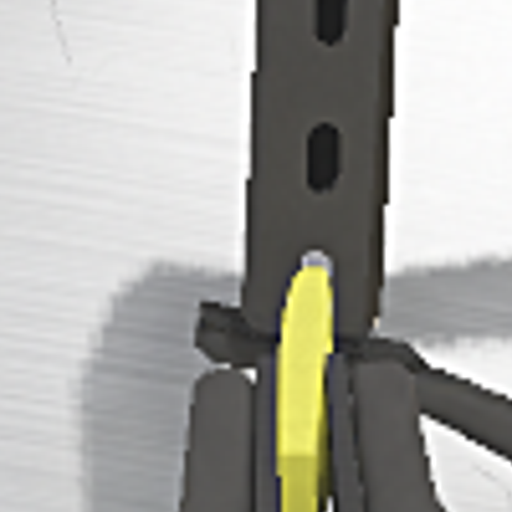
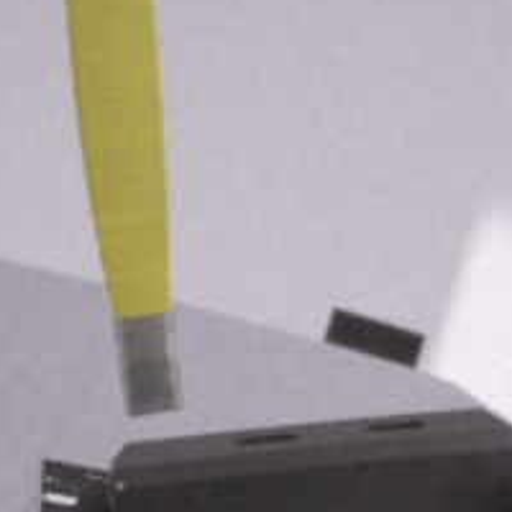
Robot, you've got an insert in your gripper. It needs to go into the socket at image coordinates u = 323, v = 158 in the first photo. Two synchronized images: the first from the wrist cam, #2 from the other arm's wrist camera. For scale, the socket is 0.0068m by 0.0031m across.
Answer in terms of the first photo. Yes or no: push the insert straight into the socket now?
No. Swing the insert's tail end 3° right, pivoting on its tip. Turn it 6° clockwise, as seen from its tail end. Shift the insert 1 mm right and 11 mm up in the image. Then push it straight in.

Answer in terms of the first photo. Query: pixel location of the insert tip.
(316, 283)

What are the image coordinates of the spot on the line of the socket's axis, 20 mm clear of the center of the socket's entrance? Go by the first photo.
(333, 171)

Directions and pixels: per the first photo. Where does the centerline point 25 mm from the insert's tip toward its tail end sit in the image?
(312, 331)

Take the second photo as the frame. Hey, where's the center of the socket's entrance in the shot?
(266, 439)

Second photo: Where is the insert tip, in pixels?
(155, 411)

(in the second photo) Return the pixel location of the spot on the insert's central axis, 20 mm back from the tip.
(131, 220)

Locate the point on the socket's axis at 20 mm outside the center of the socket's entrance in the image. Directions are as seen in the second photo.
(252, 249)

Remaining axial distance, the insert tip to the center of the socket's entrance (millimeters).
4 mm

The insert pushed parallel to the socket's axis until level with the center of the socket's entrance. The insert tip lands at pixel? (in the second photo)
(159, 450)

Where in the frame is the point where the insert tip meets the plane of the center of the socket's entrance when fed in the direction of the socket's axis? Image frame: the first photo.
(314, 277)
